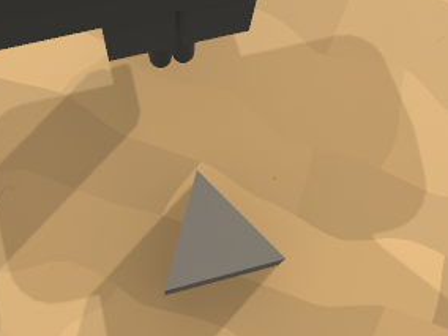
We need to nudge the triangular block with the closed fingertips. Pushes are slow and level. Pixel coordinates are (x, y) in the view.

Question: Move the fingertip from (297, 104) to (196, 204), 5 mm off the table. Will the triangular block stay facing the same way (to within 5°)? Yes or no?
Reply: No
